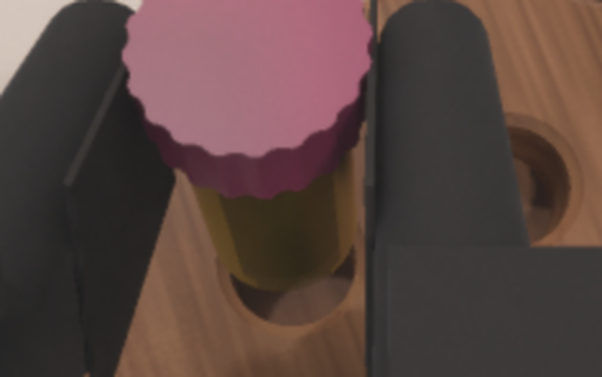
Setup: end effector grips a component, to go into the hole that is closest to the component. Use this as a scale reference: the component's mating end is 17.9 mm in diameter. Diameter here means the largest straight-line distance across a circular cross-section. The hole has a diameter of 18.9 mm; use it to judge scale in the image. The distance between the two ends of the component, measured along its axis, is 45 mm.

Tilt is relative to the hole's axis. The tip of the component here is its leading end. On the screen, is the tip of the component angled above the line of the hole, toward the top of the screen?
No
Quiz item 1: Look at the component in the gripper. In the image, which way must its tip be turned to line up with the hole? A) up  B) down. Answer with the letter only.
A
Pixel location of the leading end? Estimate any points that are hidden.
(284, 224)
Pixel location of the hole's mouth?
(292, 260)
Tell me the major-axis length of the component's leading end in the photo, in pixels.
132 px
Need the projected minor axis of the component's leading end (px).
122 px
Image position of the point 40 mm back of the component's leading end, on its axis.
(253, 70)
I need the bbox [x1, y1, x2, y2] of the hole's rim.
[227, 197, 356, 325]
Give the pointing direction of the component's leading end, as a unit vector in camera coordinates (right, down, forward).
[0.00, 0.45, 0.89]
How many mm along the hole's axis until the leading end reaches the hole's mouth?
Can't tell exactly when looking along the axis: roughly 25 to 45 mm. A side view would help.
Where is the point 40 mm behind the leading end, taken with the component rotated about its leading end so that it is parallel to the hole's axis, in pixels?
(268, 146)
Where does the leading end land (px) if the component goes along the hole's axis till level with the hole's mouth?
(291, 261)
